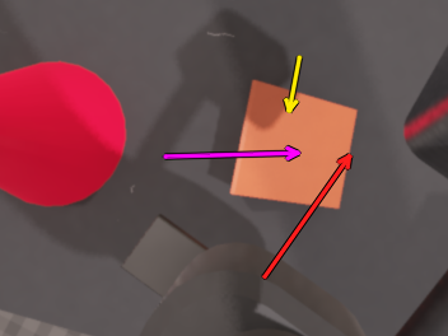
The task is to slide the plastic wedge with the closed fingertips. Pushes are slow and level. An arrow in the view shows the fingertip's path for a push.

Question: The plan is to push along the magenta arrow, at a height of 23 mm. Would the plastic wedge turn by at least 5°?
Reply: Yes.
